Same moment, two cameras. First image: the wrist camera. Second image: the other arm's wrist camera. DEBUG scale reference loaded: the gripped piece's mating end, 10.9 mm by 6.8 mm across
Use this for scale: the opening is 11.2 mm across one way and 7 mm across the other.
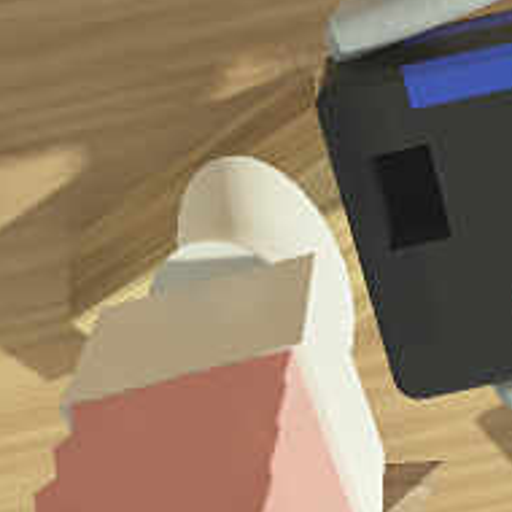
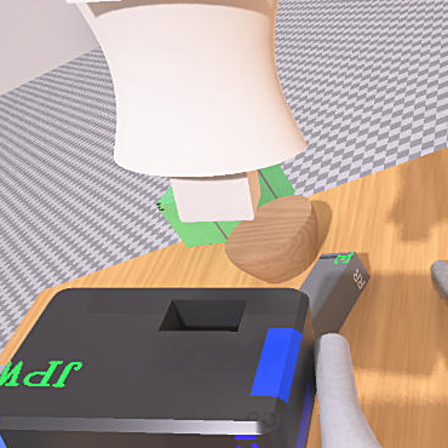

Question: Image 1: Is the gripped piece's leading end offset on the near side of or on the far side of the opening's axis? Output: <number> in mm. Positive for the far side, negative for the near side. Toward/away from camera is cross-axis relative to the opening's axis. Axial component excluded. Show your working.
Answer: Image 1: tip at x=274, y=247, opening at x=409, y=198
Image 2: tip at x=221, y=209, opening at x=203, y=315
Let g be the gap along the axis, d the offset away from image 1's camera, and s the offset to the right in image 1
s ≈ -13.6 mm
In image 1 it looks 6.0 mm out along the axis: 0.33 g + 0.94 d + 0.1 s = 6.0
In image 2 it looks 14.7 mm out along the axis: 0.8 g + 0.42 d - 0.43 s = 14.7
Solving: g = 8.5 mm, d = 4.8 mm
Final answer: +4.8
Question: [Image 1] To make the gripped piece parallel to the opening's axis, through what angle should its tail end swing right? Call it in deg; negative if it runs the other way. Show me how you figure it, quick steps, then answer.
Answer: Tip at x=274, y=247
50 mm back along its center line: x=228, y=470
If it were straight, that would be at x=222, y=472
The difference has a component of 6.0 px right
At about 12.75 px/mm, that's 6.0 / 12.75 = 0.5 mm
Its tail end leans asin(0.5 / 50) = 1° that way, so its tip points left
Final answer: -1
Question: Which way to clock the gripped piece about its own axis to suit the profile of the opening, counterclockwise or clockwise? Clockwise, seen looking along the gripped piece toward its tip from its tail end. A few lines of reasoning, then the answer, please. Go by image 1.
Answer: Across its tip, its midline runs from x=245, y=255 to x=303, y=240
Matched to the opening, that would run from x=244, y=254 to x=303, y=241
So it's rolled about 2° counterclockwise
Final answer: clockwise
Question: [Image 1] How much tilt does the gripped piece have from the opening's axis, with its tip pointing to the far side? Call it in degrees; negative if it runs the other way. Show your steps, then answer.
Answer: If it were straight, the gripped piece would be seen about 22° from end-on
It's seen about 21° from end-on
Its tail end leans 22 - 21 = 1° to the near side, so its tip points to the far side
Final answer: +1
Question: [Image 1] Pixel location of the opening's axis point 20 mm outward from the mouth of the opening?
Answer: x=407, y=264
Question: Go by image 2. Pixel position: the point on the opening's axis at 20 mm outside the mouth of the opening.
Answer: x=174, y=189
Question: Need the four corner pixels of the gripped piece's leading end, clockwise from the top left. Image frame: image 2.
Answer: x=192, y=199, x=259, y=197, x=252, y=220, x=182, y=222
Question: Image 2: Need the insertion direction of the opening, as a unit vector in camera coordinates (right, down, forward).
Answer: [0.07, 0.80, 0.60]
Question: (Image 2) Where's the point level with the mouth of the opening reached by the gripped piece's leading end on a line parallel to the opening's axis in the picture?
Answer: x=231, y=256
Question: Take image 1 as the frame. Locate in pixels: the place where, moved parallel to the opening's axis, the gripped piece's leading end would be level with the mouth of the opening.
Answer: x=280, y=220
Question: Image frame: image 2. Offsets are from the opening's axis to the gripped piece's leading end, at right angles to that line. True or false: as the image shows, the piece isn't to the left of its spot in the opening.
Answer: True
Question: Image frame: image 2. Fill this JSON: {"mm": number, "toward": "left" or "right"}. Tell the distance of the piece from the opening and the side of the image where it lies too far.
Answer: {"mm": 5.6, "toward": "right"}
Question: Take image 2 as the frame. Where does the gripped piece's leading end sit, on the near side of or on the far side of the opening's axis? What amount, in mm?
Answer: 13.4 mm to the far side
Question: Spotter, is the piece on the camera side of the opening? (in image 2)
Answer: No
